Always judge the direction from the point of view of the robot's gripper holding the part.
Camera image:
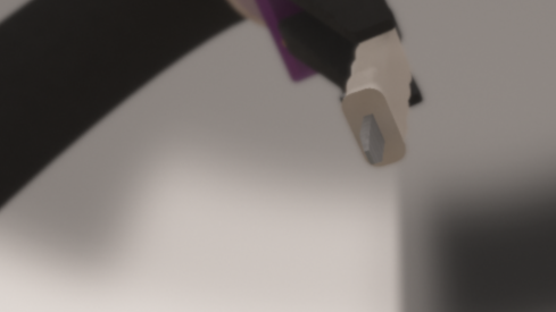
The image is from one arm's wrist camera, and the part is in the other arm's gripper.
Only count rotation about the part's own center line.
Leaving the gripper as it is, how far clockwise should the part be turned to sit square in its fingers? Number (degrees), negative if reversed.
-2
